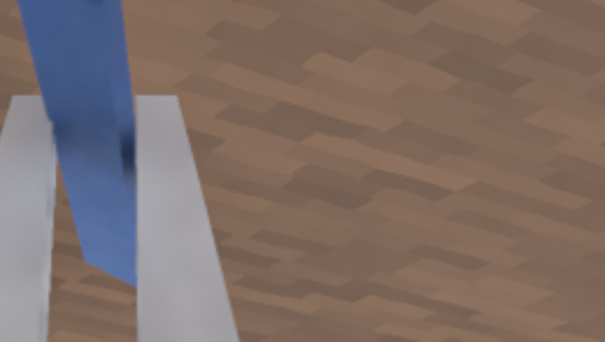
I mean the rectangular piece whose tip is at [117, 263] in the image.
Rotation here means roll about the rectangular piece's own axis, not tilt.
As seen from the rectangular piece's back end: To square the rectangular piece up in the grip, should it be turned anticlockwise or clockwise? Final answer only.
anticlockwise
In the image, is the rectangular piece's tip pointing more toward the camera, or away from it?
away
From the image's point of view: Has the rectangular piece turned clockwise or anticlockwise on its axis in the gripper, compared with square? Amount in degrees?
clockwise, 27°
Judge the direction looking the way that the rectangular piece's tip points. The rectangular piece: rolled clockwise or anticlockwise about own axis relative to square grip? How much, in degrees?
clockwise, 27°
